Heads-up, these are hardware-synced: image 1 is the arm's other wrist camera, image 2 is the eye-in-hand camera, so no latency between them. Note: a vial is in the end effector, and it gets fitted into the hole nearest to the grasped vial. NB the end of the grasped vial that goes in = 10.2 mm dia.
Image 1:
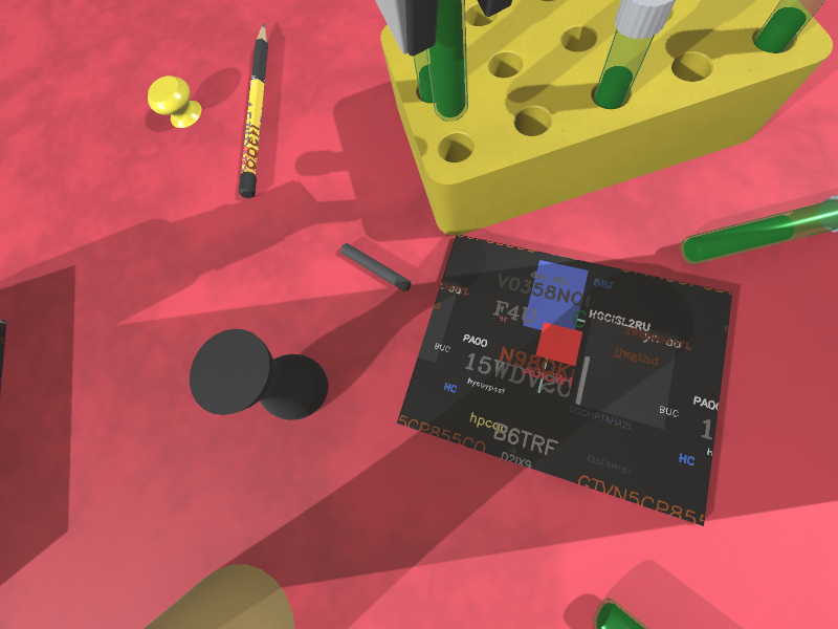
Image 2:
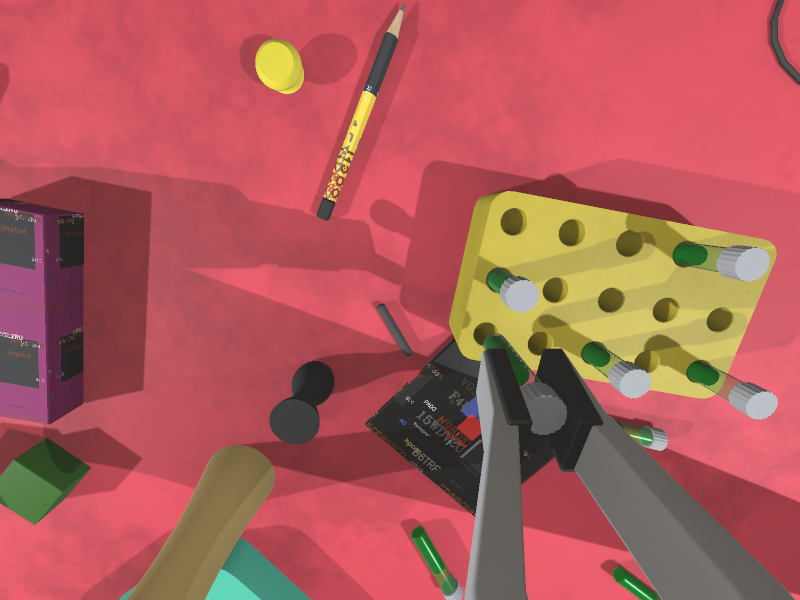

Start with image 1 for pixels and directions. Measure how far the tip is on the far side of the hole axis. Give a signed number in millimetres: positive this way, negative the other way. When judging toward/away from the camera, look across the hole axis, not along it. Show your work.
Image 1: tip at (451, 109), hole at (455, 146)
Image 2: tip at (494, 343), hole at (486, 334)
Let g be the gap along the axis, d the offset away from image 1's camera, and s the offset to the right in image 1
s ≈ -0.4 mm
In image 1 it looks 10.6 mm out along the axis: 0.64 g + 0.77 d = 10.6
In image 2 it looks 5.2 mm out along the axis: 0.39 g - 0.47 d + 0.79 s = 5.2
Solving: g = 15.4 mm, d = 1.0 mm
So: +1.0

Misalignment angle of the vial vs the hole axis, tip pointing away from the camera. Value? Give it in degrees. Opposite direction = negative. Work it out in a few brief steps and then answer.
Tip at (451, 109)
20 mm back along its center line: (446, 47)
If it were straight, that would be at (446, 47)
The difference has a component of 0.0 px further from the camera
At about 2.99 px/mm, that's 0.0 / 2.99 = 0.0 mm
Its back end leans asin(0.0 / 20) = 0° that way
So: 0
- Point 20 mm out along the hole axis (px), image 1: (451, 99)
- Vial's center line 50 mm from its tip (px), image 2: (535, 401)
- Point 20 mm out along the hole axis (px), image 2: (496, 349)
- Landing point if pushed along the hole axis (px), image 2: (486, 332)
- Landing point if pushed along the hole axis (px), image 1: (454, 144)
